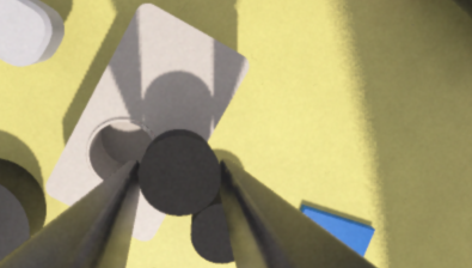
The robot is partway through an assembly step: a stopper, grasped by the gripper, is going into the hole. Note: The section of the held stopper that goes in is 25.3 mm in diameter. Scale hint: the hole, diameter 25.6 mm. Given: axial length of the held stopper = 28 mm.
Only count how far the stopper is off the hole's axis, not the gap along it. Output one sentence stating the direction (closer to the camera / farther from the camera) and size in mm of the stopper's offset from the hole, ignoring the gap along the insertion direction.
The stopper is 5.3 mm closer to the camera.
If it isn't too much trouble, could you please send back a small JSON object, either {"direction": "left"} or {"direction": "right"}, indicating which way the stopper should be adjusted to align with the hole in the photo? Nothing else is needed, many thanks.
{"direction": "left"}
